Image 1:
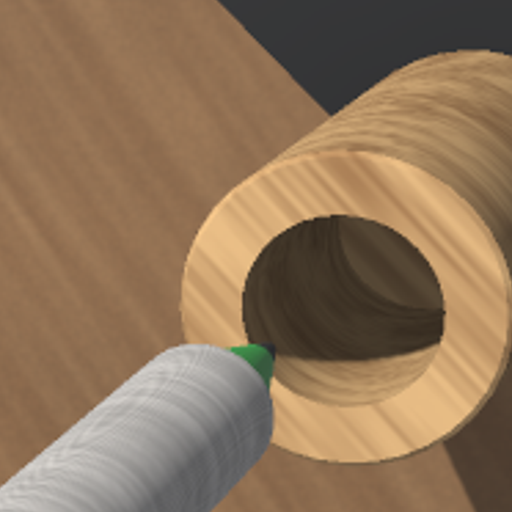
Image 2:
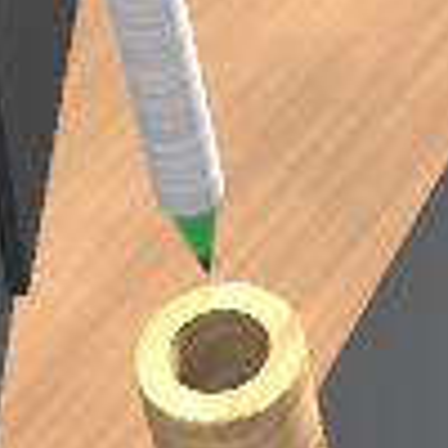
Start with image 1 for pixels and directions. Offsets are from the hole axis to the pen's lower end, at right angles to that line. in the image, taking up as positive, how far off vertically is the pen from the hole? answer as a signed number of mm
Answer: +1 mm
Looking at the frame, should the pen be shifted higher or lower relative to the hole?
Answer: Lower
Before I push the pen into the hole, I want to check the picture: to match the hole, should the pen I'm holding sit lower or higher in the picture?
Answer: lower
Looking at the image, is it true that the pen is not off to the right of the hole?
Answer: Yes
